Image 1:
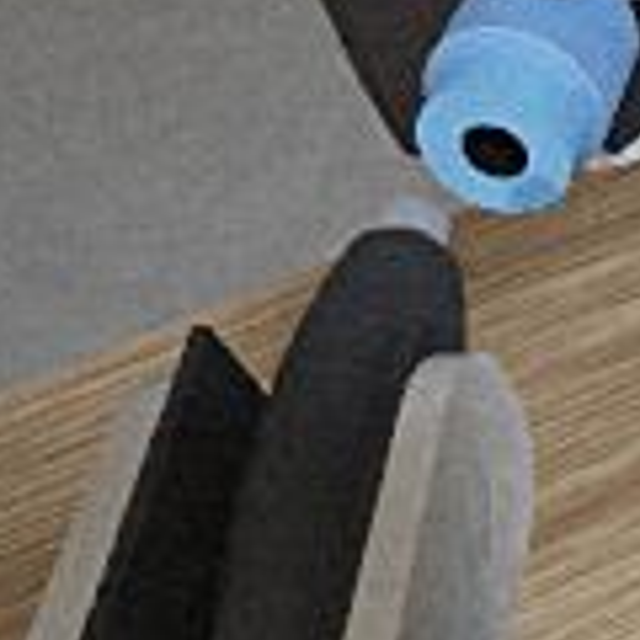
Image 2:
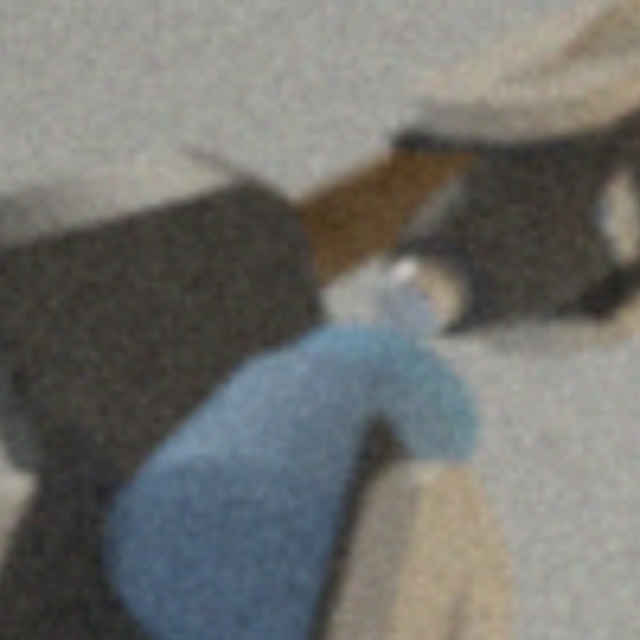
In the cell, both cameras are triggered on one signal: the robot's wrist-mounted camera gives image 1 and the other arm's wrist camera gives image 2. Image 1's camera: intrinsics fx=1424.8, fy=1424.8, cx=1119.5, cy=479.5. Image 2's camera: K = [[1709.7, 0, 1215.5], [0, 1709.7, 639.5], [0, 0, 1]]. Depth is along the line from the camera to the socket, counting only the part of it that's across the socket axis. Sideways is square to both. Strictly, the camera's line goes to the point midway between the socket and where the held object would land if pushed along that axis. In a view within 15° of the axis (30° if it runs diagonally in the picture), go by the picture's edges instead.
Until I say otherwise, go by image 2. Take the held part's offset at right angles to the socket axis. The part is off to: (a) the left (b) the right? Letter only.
a
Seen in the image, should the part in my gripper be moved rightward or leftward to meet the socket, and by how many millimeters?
Rightward, 3.0 mm
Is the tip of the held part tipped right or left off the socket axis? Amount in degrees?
left, 9.4°
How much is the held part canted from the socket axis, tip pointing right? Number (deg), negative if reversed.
-9.4
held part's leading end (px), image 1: (417, 218)
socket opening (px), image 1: (494, 151)
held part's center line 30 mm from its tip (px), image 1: (337, 529)
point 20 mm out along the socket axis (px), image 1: (426, 294)
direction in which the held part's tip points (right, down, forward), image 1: [-0.08, -0.84, 0.54]
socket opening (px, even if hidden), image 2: (381, 411)
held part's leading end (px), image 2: (403, 310)
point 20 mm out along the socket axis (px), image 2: (466, 300)
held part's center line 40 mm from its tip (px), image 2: (623, 164)
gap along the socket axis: 12.0 mm
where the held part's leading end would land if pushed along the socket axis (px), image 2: (346, 378)
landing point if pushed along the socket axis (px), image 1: (459, 136)
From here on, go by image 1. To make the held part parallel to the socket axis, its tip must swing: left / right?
right
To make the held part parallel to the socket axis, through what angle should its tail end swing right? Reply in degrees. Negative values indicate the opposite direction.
-8.6
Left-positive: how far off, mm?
3.0 mm
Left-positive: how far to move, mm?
-3.0 mm
